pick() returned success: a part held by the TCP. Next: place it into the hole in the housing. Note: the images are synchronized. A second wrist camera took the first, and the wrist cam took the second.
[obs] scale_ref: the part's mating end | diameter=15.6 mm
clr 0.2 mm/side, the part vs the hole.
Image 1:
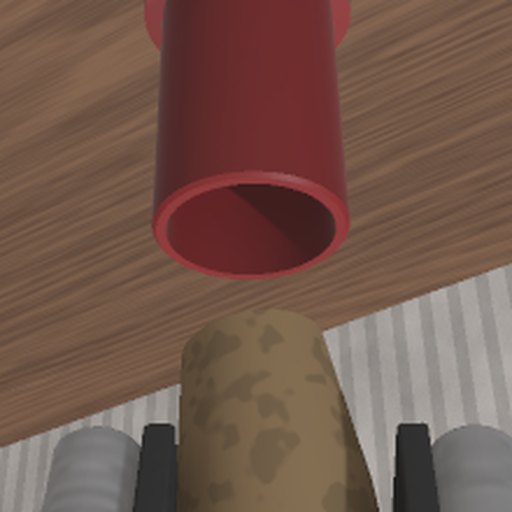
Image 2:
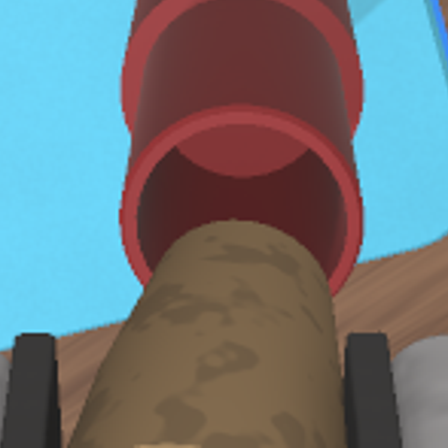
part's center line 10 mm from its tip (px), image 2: (222, 395)
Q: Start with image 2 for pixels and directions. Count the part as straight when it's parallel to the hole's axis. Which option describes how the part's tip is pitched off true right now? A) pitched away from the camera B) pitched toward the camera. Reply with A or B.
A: B
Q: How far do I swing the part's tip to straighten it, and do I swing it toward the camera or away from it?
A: 4°, away from the camera
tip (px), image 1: (253, 349)
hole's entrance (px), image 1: (251, 231)
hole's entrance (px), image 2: (241, 223)
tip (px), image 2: (241, 302)
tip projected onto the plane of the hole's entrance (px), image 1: (251, 231)
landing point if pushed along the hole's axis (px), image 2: (241, 223)
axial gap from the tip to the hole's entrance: 12 mm
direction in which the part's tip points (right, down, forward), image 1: [-0.14, -0.65, 0.74]
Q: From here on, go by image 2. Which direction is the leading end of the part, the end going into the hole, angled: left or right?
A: right
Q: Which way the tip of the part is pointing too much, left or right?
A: It points too much to the right.
